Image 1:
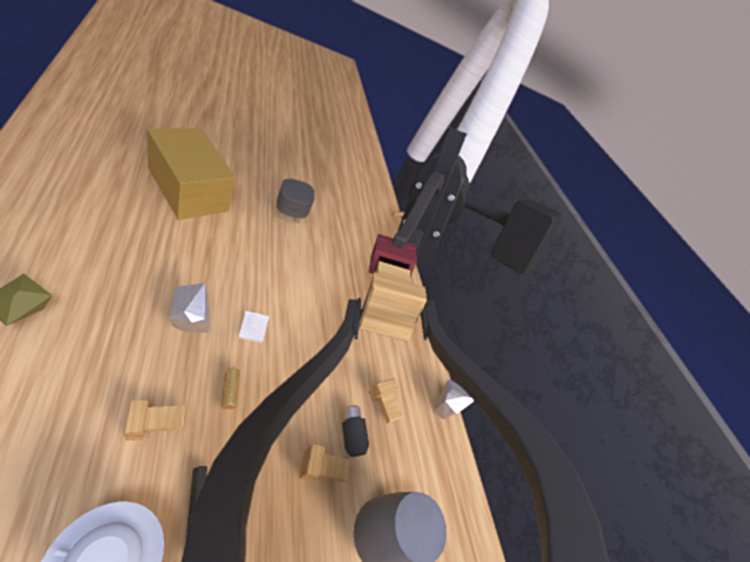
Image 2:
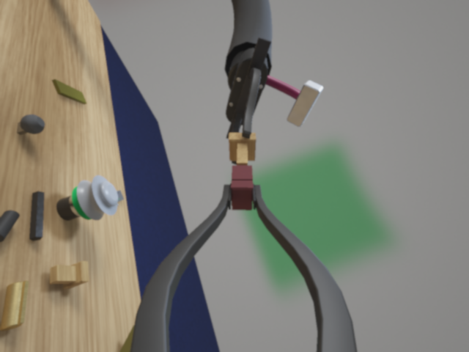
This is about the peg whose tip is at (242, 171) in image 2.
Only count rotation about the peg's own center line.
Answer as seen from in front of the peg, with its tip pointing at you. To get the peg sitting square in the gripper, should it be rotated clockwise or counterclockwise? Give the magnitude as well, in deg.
clockwise, 17.8°
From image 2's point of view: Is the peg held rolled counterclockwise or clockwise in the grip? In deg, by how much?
counterclockwise, 17.8°
